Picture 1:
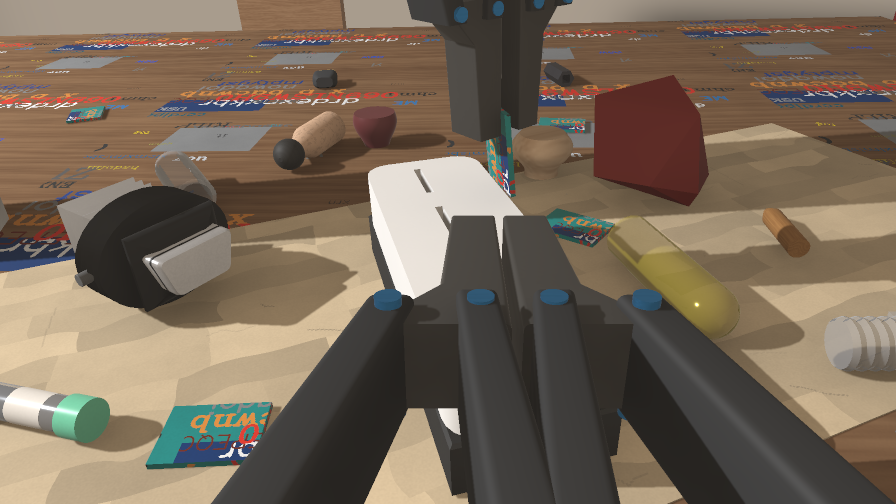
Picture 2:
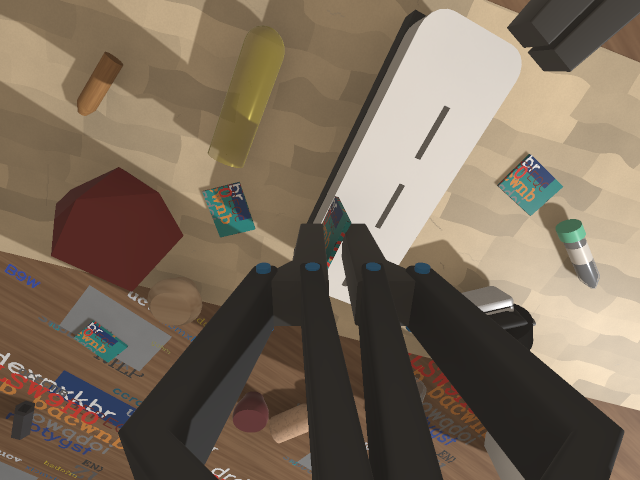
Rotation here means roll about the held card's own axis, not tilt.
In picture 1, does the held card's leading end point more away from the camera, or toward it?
away
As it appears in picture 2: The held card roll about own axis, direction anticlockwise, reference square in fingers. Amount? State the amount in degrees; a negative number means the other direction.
-22.8
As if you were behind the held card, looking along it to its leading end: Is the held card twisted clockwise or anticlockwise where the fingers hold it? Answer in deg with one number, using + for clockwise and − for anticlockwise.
22.8
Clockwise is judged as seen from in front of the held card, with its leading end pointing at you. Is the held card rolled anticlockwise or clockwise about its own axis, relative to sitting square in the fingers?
anticlockwise
